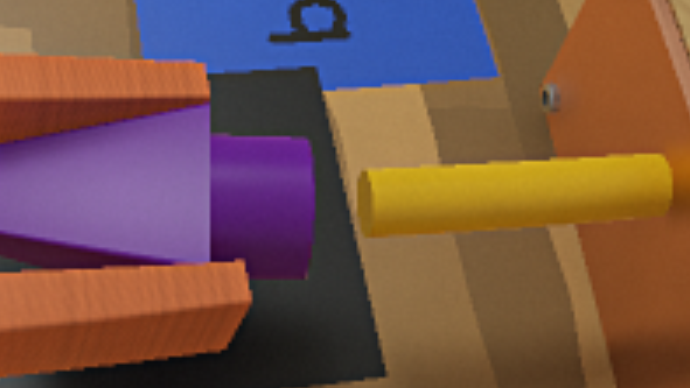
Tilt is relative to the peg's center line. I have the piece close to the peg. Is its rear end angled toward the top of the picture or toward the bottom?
Top
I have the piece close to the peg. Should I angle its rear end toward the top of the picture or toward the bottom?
Bottom
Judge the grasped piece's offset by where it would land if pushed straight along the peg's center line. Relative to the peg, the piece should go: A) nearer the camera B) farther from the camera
A
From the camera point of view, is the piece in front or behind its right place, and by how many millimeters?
Behind, 3 mm
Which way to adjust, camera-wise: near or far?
Near.
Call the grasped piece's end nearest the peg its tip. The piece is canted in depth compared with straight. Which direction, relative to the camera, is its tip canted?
Toward the camera
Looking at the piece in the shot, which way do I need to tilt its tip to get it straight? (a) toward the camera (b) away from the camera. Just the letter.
b
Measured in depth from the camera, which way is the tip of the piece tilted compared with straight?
Toward the camera
